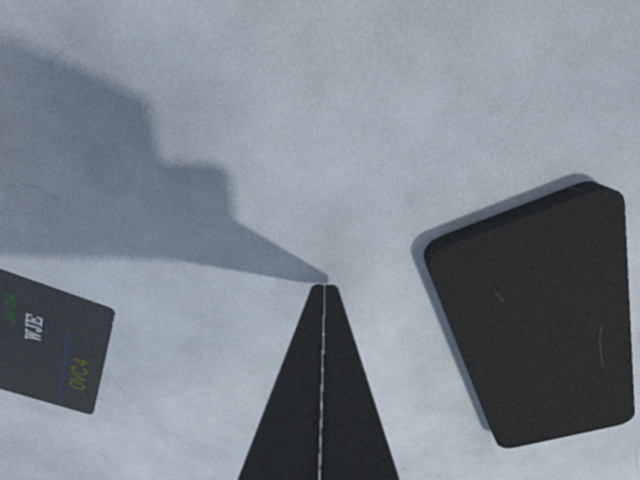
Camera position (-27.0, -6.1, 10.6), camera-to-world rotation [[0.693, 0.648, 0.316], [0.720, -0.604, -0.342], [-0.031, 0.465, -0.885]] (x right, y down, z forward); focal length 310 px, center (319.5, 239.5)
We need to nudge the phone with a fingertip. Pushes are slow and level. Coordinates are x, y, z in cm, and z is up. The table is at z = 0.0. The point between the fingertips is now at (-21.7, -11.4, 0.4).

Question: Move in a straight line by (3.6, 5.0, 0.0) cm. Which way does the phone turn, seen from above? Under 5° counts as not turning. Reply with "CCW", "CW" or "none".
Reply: CW
